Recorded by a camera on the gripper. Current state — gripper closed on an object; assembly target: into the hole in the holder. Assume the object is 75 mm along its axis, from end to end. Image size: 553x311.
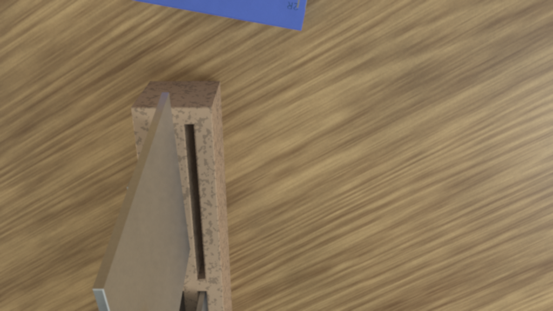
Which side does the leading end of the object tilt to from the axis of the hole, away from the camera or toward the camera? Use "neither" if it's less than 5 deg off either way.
Toward
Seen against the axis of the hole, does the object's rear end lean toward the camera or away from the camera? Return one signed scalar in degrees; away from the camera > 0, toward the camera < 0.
+10
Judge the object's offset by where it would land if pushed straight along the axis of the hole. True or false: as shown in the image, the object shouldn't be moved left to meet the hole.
True
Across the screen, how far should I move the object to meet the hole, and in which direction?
9.0 mm to the right
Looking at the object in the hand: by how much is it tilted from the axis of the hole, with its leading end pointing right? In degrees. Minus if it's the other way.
-4
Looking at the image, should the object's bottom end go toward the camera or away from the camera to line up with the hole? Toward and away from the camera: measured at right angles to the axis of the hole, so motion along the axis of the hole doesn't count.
Away
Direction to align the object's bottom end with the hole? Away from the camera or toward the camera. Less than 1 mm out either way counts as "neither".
Away
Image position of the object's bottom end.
[177, 178]
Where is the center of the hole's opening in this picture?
[195, 207]
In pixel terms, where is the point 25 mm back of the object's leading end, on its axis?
[165, 231]
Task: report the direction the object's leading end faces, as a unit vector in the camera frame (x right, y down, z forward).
[0.00, -0.59, 0.81]
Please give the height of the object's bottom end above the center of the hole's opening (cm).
1.57
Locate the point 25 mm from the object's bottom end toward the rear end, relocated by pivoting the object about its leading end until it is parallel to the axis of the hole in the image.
[163, 218]
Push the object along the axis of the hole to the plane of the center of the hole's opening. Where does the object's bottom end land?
[185, 158]
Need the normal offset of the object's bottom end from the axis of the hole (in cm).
2.06
